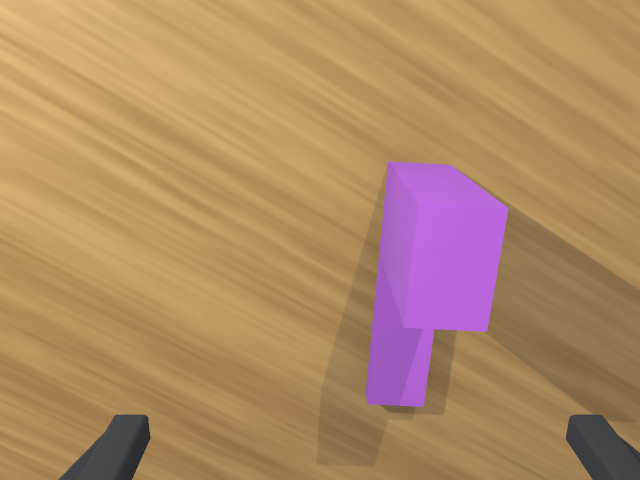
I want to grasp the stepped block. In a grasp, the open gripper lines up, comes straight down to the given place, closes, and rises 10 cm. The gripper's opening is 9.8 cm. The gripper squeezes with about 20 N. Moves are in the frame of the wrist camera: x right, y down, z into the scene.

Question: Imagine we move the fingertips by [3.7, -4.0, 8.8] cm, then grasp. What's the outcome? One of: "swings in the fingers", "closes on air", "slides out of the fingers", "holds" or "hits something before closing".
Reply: holds

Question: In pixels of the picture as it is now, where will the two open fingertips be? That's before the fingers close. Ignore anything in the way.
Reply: [313, 249] and [558, 249]

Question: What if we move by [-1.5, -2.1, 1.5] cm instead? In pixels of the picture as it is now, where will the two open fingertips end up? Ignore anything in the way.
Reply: [109, 328] and [482, 329]

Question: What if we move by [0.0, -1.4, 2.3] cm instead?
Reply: [176, 348] and [528, 349]
